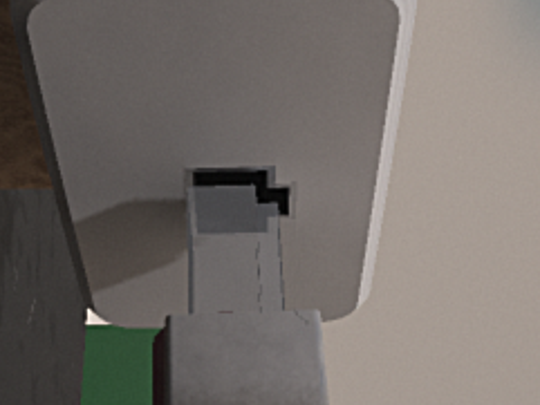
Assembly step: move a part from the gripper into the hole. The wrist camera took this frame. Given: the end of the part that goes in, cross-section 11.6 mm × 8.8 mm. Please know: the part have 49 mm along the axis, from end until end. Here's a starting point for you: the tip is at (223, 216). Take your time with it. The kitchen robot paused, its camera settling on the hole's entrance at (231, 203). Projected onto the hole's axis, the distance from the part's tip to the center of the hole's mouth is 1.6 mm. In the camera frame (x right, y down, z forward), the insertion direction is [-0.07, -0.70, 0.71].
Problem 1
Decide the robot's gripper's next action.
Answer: Tilt the part's rear end 3° farther from the camera, pivoting on its tip. Shift the part 0.9 mm right. Then slide it straight in.
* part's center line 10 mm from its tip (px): (225, 303)
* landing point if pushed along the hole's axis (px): (222, 203)
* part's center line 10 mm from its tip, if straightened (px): (226, 305)
